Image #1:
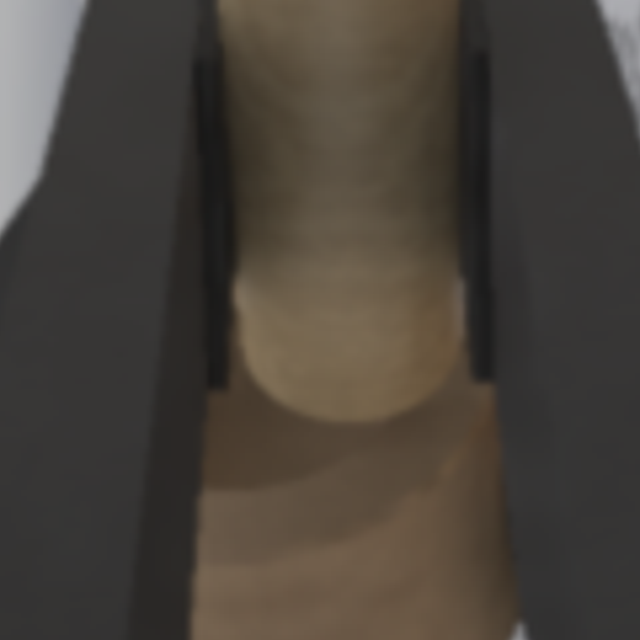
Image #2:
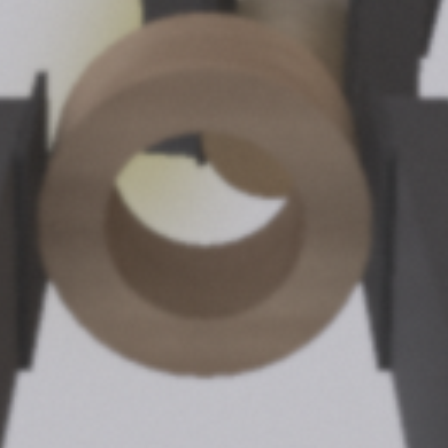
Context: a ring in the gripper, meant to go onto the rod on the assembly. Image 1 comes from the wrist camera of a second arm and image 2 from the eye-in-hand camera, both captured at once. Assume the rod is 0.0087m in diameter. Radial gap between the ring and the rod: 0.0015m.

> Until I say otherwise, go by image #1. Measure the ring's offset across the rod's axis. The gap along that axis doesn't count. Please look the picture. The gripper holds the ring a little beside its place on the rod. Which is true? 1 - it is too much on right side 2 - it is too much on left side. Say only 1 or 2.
2

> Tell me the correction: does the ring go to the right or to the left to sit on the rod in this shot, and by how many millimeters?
To the right, 3.8 millimeters

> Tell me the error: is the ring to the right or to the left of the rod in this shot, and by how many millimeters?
To the left, 3.8 millimeters

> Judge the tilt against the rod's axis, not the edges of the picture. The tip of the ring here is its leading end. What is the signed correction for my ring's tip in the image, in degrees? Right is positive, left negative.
7°

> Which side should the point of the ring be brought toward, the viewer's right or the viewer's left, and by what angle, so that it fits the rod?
The viewer's right, 7°

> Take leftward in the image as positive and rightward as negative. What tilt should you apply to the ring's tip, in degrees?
-7°

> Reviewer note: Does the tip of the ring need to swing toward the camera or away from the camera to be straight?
The tip needs to swing 10° toward the camera.

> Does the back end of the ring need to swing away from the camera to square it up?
Yes
